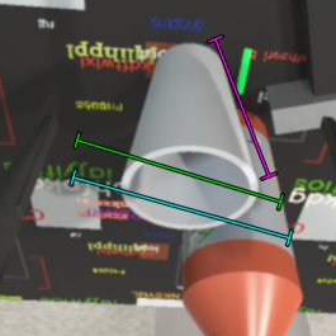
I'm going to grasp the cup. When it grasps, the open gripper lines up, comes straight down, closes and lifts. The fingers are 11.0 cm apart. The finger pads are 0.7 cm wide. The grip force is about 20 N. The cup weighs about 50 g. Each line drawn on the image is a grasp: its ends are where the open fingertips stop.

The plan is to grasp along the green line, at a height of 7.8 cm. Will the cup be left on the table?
No
